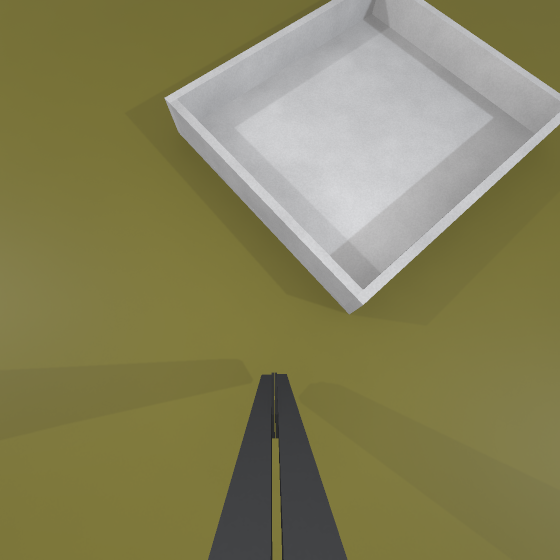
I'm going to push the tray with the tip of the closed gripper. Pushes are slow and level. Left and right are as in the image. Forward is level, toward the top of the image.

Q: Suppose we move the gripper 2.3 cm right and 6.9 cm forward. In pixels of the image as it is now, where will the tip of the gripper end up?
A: (328, 214)

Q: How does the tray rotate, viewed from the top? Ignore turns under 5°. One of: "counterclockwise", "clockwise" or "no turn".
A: no turn

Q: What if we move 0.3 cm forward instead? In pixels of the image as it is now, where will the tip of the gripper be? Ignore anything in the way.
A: (274, 375)

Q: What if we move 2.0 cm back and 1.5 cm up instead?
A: (273, 460)
